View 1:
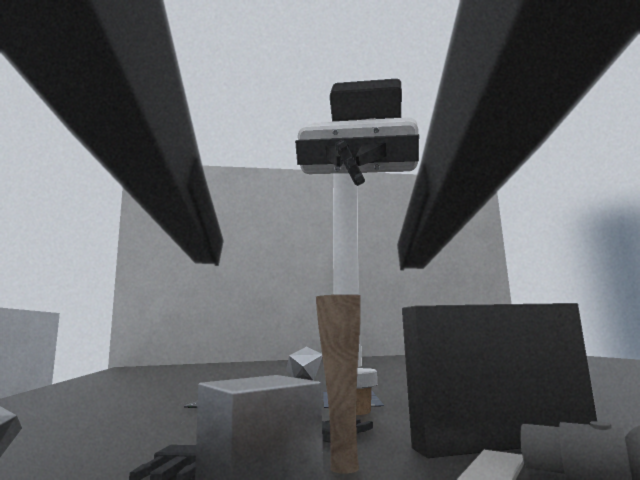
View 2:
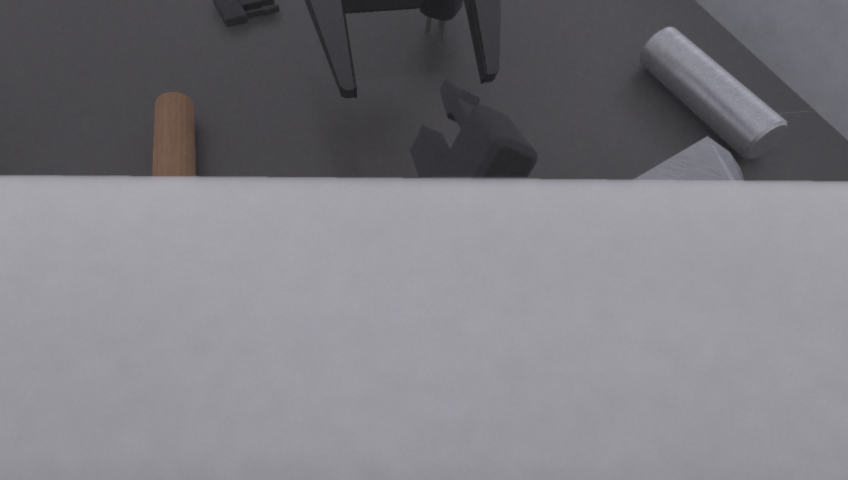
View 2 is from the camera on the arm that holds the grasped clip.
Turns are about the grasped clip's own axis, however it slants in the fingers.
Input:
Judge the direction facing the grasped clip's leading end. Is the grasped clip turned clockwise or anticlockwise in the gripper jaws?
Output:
anticlockwise
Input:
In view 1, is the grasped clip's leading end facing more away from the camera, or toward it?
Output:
toward
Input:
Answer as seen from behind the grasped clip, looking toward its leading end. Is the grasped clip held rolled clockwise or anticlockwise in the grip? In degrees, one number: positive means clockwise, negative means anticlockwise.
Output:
27
